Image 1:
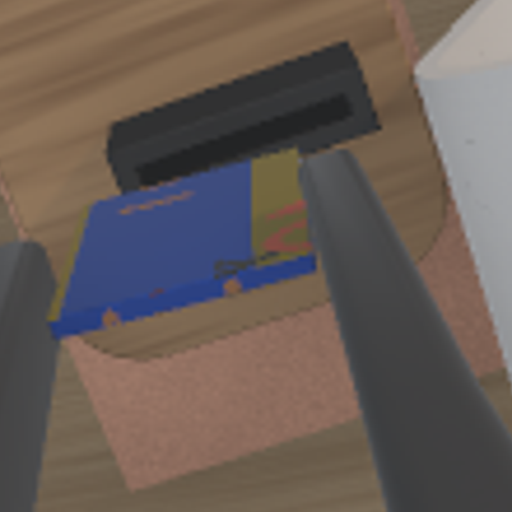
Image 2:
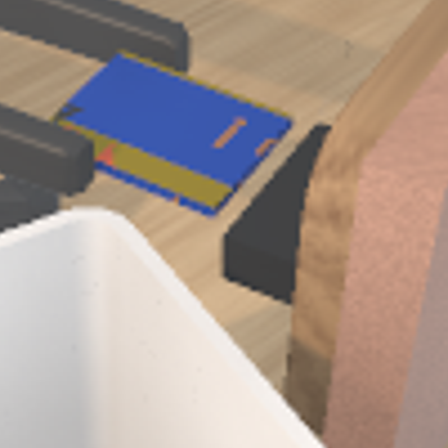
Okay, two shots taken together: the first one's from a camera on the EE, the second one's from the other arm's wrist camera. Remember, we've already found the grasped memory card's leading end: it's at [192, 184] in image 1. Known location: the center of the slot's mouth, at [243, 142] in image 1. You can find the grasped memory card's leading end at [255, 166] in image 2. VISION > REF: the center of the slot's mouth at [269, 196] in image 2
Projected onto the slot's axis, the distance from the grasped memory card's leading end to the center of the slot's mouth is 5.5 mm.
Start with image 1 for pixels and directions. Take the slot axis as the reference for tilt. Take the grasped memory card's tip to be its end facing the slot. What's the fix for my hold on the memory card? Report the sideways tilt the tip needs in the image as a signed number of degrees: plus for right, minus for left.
-2°
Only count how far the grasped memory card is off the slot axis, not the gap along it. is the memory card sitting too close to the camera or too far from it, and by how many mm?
too far from the camera, 2.7 mm
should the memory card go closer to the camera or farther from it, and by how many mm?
closer to the camera, 2.7 mm
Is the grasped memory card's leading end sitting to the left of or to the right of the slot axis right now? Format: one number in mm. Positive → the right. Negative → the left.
-5.9
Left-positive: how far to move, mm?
-5.9 mm
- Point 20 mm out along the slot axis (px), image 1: [251, 197]
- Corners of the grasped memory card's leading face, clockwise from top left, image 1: [83, 204], [298, 146], [303, 164], [88, 222]
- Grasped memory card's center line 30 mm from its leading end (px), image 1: [181, 288]
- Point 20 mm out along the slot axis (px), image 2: [149, 152]
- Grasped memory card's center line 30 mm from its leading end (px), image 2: [88, 99]
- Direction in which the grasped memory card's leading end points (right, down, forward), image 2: [0.86, 0.39, -0.33]
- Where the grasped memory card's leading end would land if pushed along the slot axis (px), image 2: [288, 178]
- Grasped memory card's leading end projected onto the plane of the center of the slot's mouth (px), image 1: [192, 170]
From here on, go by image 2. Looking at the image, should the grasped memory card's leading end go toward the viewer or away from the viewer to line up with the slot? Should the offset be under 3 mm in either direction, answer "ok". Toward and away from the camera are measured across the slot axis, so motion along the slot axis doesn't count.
Toward
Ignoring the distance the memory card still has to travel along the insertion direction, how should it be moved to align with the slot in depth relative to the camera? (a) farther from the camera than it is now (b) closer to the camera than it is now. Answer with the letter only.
b
